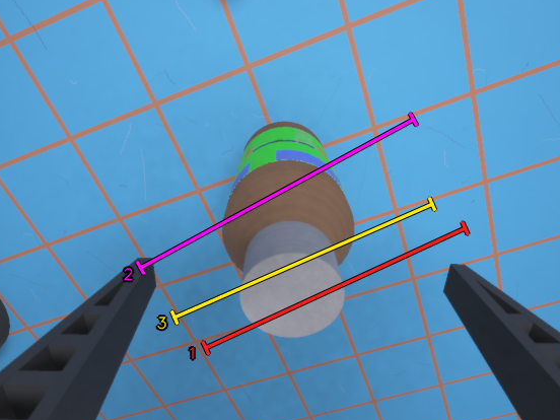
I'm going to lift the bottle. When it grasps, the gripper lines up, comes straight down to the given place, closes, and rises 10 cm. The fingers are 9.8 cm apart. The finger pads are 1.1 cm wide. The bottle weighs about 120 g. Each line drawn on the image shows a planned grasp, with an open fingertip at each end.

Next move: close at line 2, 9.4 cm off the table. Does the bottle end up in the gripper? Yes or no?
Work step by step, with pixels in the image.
Open fingertips: [140, 267] and [413, 119]
Way in: clear.
The fingers overlap it by 2.4 cm from their tips.
They meet a corner or a slope.
That's too steep for friction to hold.
Answer: No
